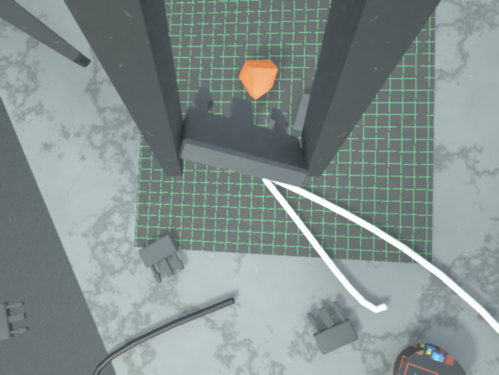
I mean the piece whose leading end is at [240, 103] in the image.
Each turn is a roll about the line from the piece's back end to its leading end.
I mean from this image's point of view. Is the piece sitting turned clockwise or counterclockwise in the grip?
clockwise
